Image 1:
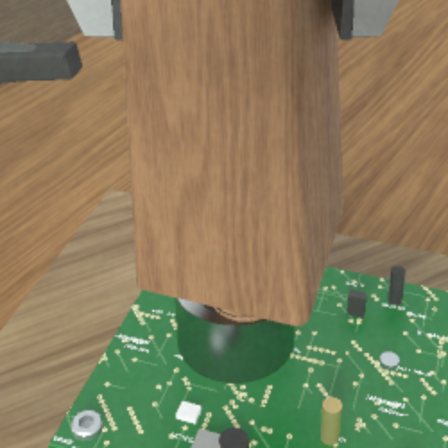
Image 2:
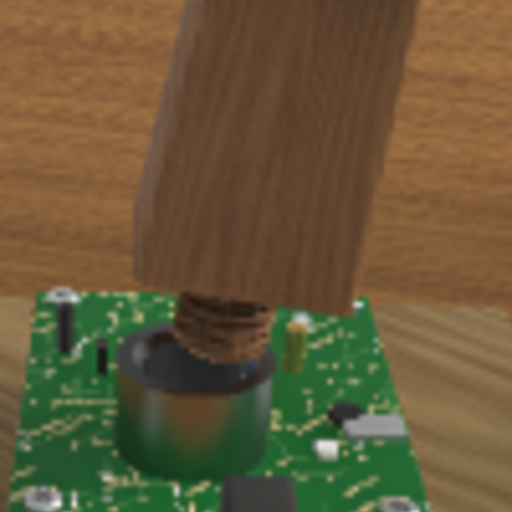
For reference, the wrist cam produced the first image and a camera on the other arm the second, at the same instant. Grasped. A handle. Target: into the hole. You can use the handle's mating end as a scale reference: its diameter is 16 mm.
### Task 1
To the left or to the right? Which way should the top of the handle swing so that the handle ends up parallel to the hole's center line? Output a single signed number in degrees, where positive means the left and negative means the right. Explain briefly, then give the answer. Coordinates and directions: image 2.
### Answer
Tip at (217,340)
30 mm back along its center line: (260,161)
If it were straight, that would be at (231,159)
The difference has a component of 28.8 px to the right
At about 6.82 px/mm, that's 28.8 / 6.82 = 4.2 mm
Its top leans asin(4.2 / 30) = 8° that way, so its tip points to the left
Answer: 8
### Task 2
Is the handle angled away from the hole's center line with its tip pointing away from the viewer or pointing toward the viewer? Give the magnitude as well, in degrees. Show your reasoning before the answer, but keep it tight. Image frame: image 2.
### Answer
Tip at (217,340)
30 mm back along its center line: (260,161)
If it were straight, that would be at (231,159)
The difference has a component of 1.7 px away from the viewer
At about 2.49 px/mm, that's 1.7 / 2.49 = 0.7 mm
Its top leans asin(0.7 / 30) = 1° that way, so its tip points toward the viewer
Answer: Toward, 1°
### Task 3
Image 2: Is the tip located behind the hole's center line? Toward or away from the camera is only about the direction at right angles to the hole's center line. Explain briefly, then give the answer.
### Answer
Image 2: tip at (217,340), hole at (195,357)
Image 1: tip at (246,292), hole at (235,281)
Let g be the gap along the axis, d the offset away from image 2's camera, and s the offset to the right in image 2
s ≈ 3.4 mm
In image 2 it looks 2.9 mm out along the axis: 0.88 g + 0.48 d = 2.9
In image 1 it looks 2.2 mm across the axis (right is positive): 0.92 d - 0.38 s = 2.2
Solving: g = 1.2 mm, d = 3.8 mm
Answer: Yes
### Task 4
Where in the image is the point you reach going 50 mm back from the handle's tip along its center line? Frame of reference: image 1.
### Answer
(237,95)
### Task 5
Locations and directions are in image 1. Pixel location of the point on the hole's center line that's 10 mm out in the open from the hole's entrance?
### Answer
(234,243)
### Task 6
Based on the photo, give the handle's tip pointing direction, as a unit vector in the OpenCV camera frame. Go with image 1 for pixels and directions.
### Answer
[0.04, 0.80, 0.60]
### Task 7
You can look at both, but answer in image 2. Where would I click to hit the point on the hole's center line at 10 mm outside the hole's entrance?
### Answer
(199,300)
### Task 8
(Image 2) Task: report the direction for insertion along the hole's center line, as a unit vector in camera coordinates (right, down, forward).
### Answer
[0.00, 0.82, 0.58]
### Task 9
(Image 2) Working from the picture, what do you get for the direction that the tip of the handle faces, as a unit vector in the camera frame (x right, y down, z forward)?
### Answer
[-0.14, 0.81, 0.57]
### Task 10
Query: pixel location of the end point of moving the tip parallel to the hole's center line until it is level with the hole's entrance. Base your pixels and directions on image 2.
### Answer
(217,346)
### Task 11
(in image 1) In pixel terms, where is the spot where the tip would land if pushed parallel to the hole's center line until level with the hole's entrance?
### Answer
(246,296)
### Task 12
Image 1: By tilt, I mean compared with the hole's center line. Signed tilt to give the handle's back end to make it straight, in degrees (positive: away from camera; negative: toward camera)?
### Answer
+8°
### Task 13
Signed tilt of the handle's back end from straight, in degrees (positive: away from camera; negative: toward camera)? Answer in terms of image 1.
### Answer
-8°
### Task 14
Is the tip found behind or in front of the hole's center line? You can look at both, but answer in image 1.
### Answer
In front
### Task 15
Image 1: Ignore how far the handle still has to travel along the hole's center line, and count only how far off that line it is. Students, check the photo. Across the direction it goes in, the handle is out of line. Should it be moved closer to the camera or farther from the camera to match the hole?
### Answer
Farther
